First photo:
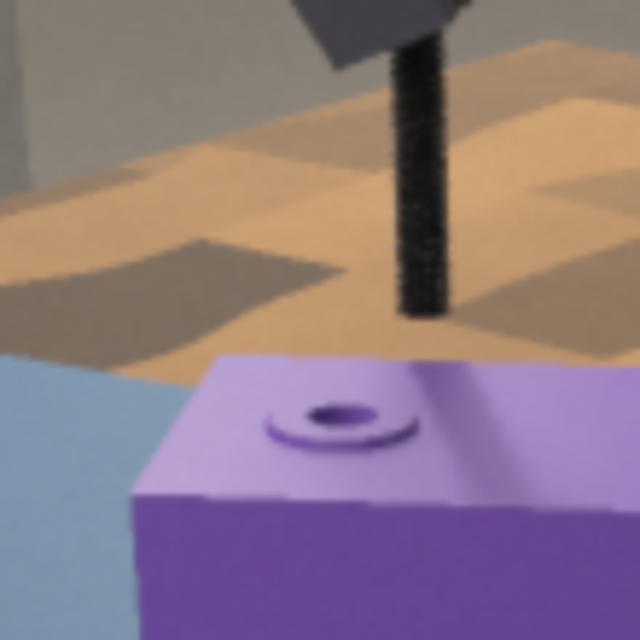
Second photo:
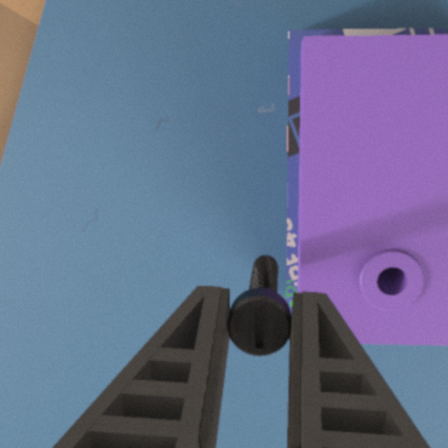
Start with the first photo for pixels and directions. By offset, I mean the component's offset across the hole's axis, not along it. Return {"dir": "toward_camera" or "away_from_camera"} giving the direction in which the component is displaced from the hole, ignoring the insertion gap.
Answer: {"dir": "away_from_camera"}

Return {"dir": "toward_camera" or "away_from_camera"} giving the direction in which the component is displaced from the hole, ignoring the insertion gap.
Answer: {"dir": "away_from_camera"}

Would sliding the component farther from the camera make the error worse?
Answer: Yes

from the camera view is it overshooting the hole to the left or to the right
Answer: to the right

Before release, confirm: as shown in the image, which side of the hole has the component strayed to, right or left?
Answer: Right

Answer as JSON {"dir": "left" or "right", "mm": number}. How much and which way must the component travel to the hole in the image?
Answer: {"dir": "left", "mm": 8.4}
